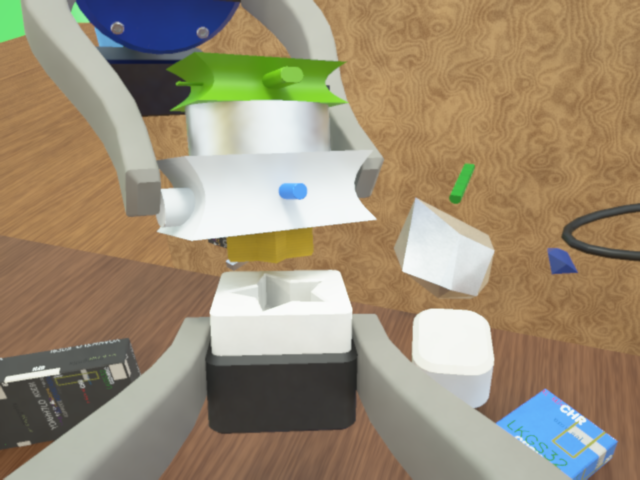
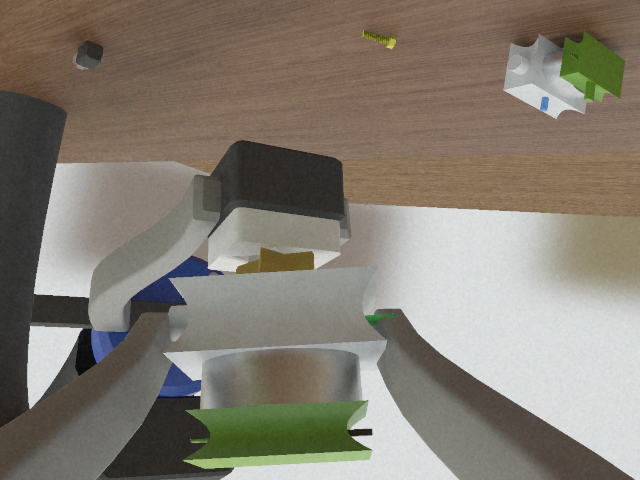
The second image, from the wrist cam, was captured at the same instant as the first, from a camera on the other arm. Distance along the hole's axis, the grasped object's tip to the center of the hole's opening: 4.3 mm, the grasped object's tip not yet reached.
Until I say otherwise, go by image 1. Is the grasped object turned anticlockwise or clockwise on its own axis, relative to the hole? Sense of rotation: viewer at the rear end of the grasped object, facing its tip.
Anticlockwise
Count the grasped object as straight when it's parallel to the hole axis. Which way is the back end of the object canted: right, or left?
It's canted left.
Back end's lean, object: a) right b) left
b
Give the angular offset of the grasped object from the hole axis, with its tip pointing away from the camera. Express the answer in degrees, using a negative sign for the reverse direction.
-8
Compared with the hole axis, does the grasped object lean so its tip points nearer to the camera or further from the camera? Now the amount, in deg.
Nearer, 8°
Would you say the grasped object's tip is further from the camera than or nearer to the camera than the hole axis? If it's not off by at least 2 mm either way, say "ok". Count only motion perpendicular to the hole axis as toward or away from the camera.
Further
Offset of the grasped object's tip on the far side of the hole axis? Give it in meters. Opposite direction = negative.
0.0126
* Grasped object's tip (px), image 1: (269, 257)
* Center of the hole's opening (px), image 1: (281, 290)
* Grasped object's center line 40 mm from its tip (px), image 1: (259, 93)
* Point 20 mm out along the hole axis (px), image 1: (280, 205)
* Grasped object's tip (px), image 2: (279, 263)
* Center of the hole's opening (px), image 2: (272, 261)
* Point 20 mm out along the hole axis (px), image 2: (272, 333)
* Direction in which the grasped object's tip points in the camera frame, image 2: [-0.05, -0.89, 0.45]
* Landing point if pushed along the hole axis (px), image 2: (279, 247)
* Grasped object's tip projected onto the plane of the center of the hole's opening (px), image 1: (269, 273)
